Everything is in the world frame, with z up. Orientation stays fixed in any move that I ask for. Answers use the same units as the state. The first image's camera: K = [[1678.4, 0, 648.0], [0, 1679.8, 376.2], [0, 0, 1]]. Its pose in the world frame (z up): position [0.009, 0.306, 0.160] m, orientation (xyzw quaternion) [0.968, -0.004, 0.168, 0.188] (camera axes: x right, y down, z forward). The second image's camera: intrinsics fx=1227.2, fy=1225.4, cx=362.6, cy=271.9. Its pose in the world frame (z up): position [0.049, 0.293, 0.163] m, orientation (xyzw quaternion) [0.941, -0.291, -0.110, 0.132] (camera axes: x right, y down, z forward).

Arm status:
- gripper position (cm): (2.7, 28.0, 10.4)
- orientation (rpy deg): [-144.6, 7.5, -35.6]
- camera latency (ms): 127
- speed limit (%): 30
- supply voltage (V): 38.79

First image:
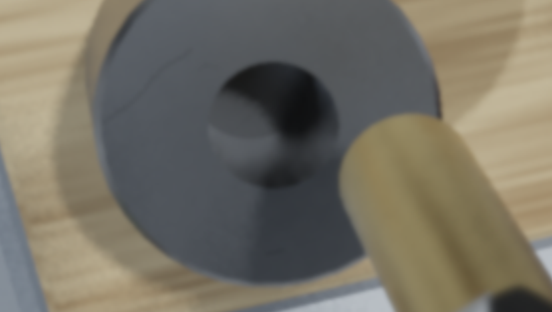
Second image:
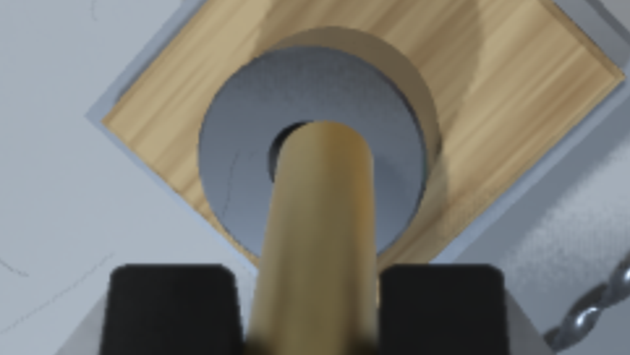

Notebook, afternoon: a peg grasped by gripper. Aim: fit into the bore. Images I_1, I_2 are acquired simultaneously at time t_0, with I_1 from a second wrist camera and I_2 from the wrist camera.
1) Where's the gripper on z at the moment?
10.4
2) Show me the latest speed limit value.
30%
